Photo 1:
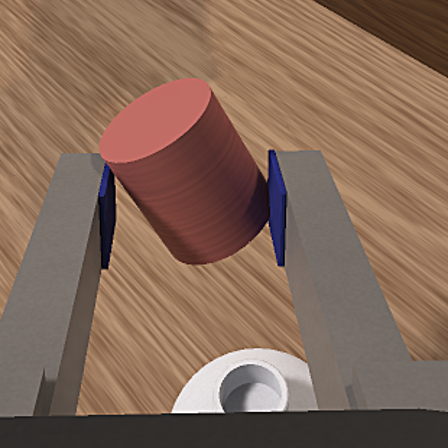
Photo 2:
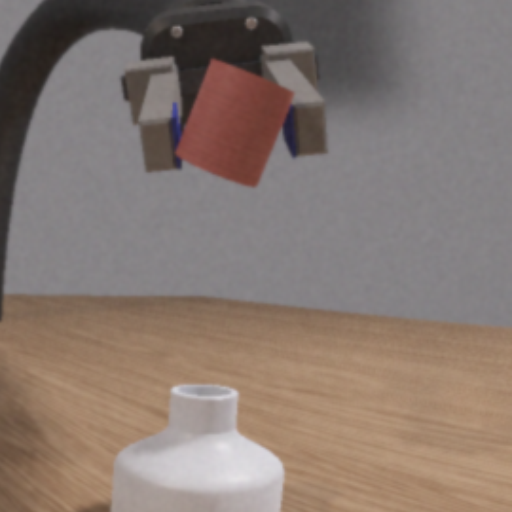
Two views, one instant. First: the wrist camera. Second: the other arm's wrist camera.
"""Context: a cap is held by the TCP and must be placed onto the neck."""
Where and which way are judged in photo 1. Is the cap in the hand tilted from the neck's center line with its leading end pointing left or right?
Right

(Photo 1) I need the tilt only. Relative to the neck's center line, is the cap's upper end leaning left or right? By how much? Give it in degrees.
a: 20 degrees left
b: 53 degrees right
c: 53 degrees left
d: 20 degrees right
a

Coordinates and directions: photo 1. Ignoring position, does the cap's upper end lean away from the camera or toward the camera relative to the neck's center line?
Away

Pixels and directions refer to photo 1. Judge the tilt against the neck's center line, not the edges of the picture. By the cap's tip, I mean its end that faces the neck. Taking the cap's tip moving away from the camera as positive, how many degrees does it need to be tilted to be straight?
15°

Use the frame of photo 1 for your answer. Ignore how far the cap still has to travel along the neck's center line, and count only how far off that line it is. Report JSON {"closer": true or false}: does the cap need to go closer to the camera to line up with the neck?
{"closer": true}

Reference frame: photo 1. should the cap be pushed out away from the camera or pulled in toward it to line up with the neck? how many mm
pulled in toward the camera, 7.9 mm
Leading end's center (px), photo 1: (220, 220)
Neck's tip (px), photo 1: (250, 393)
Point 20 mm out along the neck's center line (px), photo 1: (244, 359)
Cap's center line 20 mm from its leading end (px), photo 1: (180, 158)
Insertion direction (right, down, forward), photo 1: [0.12, 0.73, 0.68]
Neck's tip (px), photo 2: (204, 390)
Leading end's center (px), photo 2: (216, 169)
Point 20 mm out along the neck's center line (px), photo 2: (208, 330)
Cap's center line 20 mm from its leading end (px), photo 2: (239, 110)
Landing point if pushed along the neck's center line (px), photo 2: (206, 395)
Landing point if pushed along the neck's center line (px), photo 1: (245, 368)
